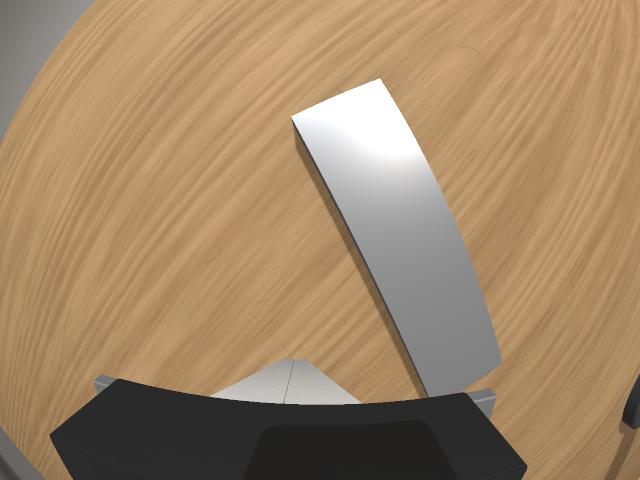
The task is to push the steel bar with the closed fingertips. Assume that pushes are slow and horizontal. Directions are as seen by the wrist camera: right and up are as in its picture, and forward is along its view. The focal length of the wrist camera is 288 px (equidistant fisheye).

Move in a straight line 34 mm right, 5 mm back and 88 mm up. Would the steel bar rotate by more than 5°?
Yes.
